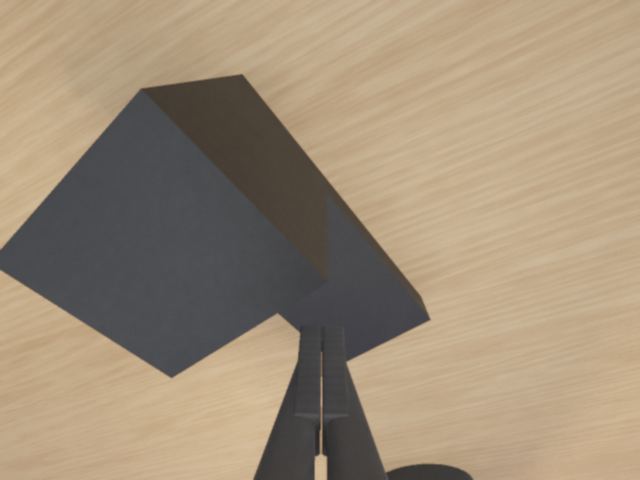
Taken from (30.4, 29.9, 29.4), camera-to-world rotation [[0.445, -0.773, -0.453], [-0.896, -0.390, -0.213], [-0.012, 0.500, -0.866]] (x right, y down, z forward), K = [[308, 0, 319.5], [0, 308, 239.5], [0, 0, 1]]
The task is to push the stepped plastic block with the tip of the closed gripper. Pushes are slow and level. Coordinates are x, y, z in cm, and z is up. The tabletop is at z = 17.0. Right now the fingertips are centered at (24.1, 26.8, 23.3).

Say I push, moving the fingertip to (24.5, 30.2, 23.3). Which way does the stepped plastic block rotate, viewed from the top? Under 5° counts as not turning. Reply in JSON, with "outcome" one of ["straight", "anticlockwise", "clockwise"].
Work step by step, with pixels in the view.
The push goes from (321, 345) to (210, 293).
In the view, it goes mostly left.
The center of mass is at (256, 235). Projected to the push's height, it's at (230, 302).
The push's line passes through the center of mass.
Pushing left, through the center of mass, slides it with almost no turn.
Answer: {"outcome": "straight"}

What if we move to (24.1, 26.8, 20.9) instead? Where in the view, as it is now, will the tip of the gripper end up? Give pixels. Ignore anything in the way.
(322, 291)

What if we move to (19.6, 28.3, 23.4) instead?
(223, 416)

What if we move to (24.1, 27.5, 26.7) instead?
(286, 477)
